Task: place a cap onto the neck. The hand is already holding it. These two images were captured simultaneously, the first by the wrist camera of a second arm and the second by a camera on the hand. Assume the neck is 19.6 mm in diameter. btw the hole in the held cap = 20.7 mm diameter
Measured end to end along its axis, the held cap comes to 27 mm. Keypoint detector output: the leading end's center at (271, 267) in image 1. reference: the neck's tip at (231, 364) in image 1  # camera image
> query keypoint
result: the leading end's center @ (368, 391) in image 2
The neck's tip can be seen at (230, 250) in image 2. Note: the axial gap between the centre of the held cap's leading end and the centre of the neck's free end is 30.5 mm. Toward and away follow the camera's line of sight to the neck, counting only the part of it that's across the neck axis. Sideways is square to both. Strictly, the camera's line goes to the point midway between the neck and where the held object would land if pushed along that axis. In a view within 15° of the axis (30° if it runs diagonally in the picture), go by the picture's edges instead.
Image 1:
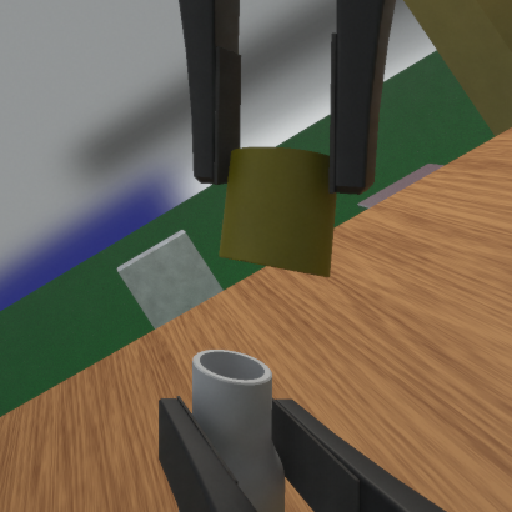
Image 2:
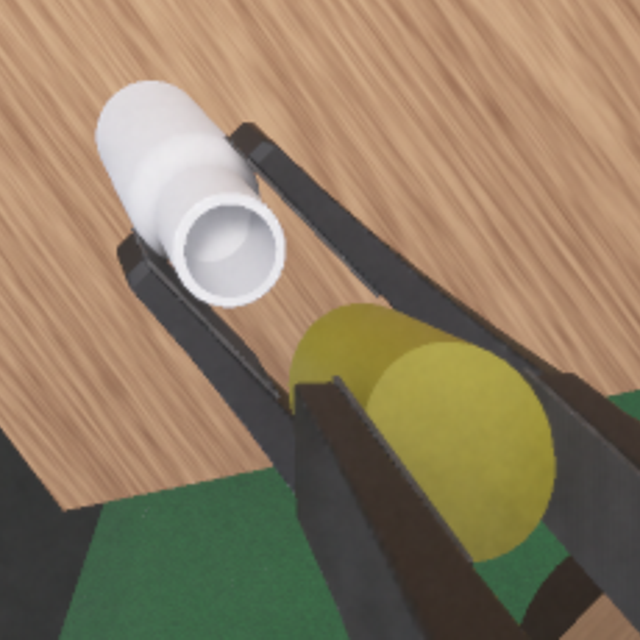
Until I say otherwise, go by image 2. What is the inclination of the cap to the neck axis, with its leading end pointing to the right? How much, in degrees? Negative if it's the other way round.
-0.9
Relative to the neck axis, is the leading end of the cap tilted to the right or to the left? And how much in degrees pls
Left, 0.9°
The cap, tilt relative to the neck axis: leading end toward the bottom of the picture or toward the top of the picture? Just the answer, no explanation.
Down
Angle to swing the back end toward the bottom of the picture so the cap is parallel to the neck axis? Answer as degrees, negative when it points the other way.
14.1
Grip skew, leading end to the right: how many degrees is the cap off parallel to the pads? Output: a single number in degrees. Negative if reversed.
-1.1
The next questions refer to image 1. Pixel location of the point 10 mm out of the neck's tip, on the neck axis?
(231, 328)
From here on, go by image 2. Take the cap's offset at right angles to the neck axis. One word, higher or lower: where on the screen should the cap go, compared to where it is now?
higher
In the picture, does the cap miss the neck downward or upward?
It misses downward in the picture.
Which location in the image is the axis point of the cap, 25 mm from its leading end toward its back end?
(451, 444)
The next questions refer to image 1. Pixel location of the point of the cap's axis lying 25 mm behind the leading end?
(281, 165)
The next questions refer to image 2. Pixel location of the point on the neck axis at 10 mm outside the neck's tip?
(246, 274)
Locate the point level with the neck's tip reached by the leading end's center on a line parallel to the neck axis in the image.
(298, 299)
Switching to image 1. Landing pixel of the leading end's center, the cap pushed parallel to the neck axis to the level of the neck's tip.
(269, 393)
